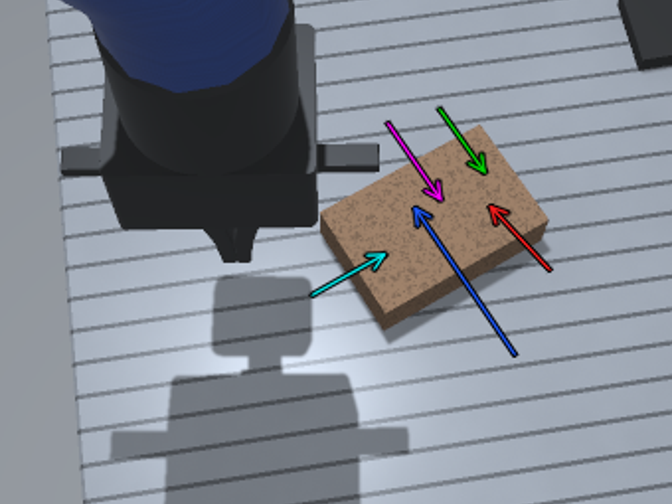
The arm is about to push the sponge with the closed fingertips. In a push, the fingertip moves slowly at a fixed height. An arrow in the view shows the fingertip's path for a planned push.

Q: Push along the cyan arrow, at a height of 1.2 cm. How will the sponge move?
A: It slides along with almost no turn.
